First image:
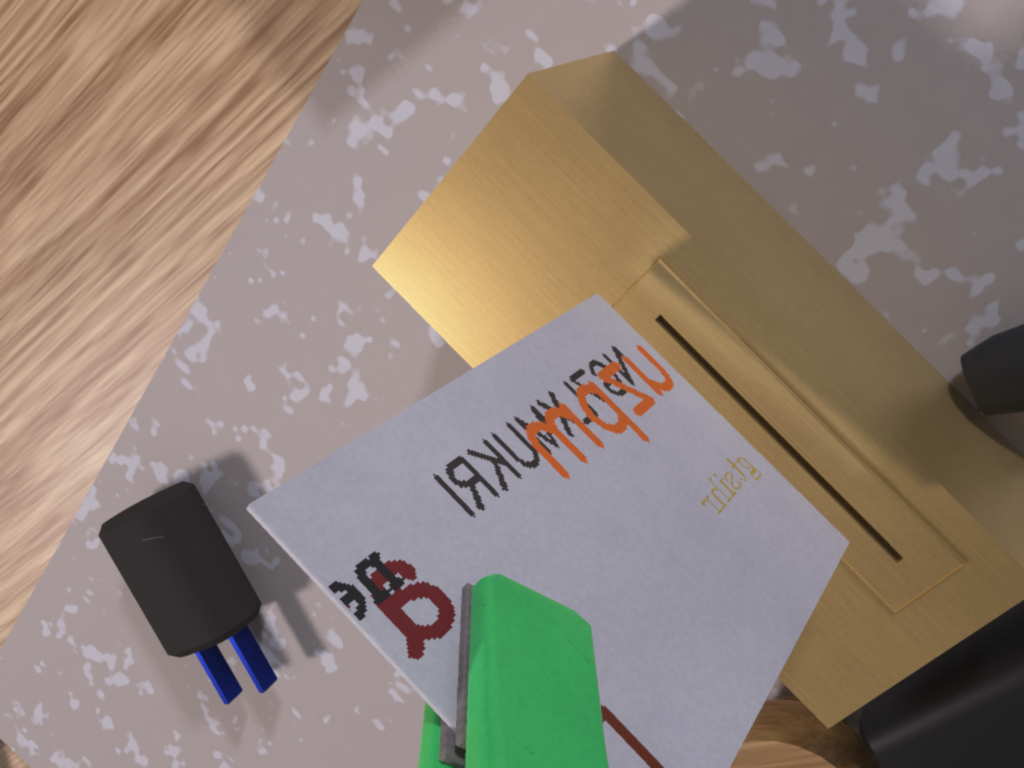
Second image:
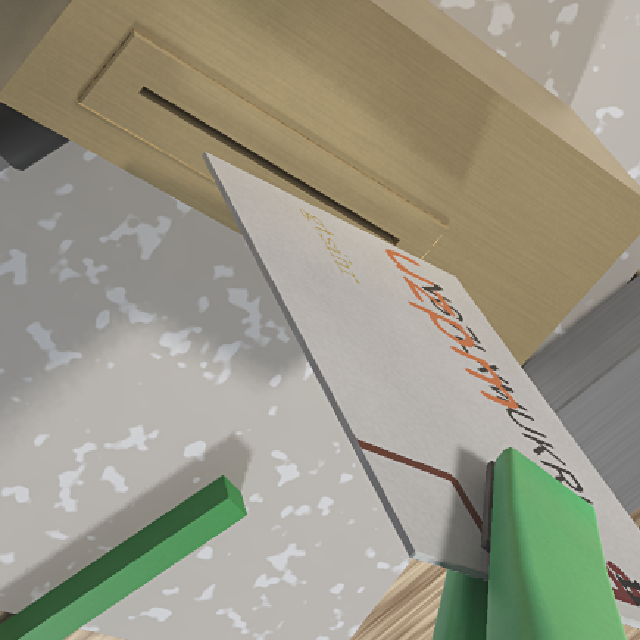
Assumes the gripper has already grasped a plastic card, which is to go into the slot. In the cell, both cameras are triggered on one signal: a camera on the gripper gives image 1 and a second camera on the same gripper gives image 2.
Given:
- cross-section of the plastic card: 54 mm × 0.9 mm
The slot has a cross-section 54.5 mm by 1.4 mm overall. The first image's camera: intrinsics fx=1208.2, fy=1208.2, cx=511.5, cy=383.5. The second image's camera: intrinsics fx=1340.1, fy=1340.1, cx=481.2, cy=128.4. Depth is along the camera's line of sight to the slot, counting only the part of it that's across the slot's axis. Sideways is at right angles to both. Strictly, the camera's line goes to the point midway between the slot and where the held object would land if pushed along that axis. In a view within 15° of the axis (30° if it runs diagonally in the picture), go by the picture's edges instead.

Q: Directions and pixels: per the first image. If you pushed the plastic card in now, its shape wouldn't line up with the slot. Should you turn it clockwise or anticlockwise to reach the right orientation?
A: Turn it clockwise.

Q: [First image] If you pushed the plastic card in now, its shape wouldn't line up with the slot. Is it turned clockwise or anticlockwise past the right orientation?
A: It's turned anticlockwise past it.

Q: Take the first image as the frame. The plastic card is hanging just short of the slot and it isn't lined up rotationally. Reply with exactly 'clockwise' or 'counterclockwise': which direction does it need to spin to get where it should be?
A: clockwise

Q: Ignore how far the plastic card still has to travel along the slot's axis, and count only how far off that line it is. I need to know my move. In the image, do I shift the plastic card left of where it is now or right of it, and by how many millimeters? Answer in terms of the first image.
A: Right of it, 9.4 mm

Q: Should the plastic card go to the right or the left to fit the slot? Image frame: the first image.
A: It should go to the right.

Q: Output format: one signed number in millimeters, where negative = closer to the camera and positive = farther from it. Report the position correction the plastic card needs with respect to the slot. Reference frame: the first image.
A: 2.0

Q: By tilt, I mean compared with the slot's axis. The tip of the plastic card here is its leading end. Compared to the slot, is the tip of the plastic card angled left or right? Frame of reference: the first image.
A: Right.
